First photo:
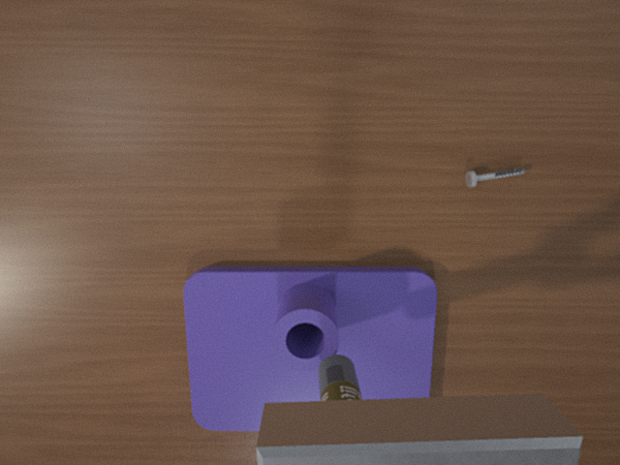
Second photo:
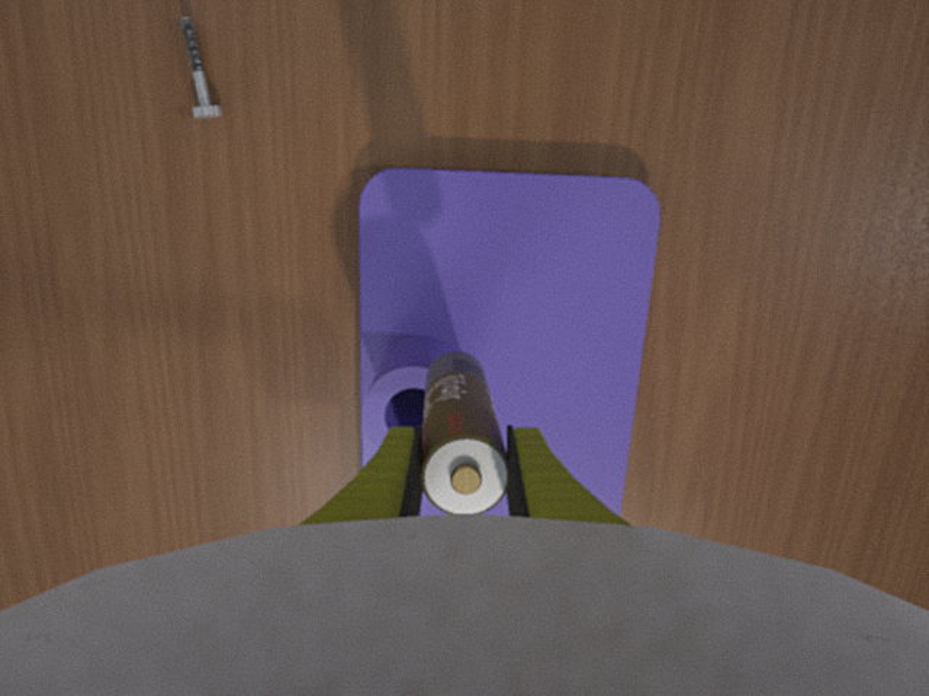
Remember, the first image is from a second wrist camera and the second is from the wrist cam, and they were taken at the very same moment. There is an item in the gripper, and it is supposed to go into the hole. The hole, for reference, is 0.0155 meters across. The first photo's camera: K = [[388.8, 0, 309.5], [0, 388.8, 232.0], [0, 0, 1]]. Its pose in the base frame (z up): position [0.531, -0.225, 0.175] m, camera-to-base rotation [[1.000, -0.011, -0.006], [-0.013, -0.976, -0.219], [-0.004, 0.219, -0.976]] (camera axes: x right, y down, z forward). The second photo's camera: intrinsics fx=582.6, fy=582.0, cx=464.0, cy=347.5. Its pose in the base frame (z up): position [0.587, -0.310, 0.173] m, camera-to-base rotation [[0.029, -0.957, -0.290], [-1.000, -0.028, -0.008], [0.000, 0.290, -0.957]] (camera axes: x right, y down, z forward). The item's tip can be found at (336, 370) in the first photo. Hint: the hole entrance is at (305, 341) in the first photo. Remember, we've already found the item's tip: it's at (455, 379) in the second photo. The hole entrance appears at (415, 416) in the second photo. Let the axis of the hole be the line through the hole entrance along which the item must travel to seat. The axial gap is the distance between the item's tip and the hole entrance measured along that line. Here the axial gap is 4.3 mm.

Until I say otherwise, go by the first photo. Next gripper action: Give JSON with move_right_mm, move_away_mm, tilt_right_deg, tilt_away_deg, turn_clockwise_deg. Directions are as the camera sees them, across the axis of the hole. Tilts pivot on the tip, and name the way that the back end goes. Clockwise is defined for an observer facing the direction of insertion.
{"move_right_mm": -11.5, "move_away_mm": -10.5, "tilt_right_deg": -2, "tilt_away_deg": -3, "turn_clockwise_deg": 0}
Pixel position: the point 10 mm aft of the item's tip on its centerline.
(339, 387)
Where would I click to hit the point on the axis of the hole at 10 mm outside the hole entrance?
(304, 354)
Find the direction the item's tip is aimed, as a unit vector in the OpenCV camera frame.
[-0.03, -0.26, 0.96]
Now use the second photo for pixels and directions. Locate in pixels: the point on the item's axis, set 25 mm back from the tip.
(459, 418)
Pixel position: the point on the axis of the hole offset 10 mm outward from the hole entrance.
(411, 433)
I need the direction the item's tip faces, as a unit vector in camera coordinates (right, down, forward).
[-0.05, -0.26, 0.97]
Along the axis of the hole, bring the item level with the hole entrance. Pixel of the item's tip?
(456, 373)
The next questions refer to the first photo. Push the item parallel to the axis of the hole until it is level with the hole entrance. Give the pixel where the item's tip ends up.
(335, 364)
